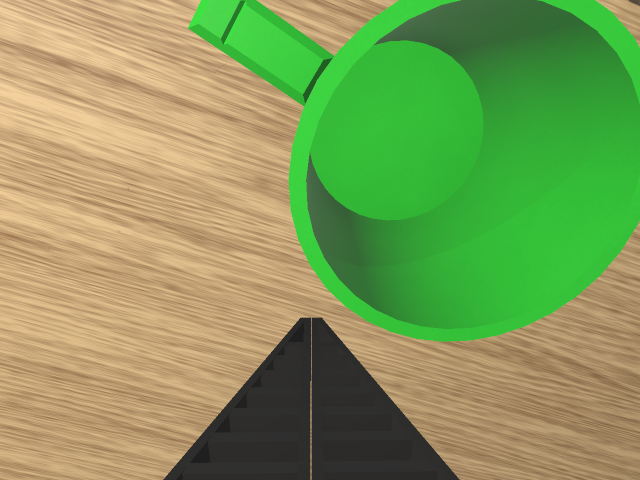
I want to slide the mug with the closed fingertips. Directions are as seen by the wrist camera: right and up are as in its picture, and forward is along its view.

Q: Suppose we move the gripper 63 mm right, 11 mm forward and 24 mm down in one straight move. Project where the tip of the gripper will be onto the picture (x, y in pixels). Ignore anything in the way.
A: (520, 408)

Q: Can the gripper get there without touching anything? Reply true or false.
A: true

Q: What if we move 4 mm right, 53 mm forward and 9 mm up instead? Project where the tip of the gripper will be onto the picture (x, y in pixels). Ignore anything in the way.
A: (324, 284)

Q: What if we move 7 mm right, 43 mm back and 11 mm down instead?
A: (347, 467)

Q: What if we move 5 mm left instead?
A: (294, 338)

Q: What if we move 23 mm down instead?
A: (311, 423)

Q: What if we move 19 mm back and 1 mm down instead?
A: (309, 363)

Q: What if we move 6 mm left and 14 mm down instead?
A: (288, 388)
